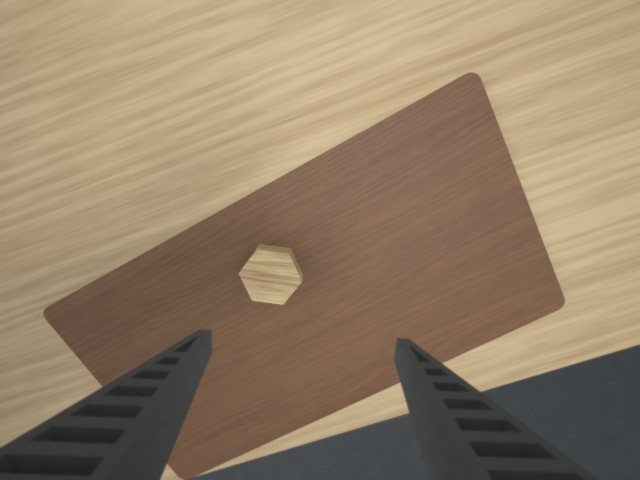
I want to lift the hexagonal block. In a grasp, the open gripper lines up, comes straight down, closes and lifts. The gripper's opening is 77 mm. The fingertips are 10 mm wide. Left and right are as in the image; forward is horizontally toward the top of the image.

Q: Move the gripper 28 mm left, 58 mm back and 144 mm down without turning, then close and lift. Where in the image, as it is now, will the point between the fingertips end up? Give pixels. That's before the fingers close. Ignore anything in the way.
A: (277, 312)

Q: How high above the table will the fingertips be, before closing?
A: 7 mm

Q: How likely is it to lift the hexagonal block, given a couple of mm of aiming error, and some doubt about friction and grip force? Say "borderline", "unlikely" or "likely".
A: unlikely

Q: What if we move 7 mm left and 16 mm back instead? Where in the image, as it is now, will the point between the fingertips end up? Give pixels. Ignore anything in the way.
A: (289, 377)

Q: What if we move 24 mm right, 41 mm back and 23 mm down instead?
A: (353, 389)
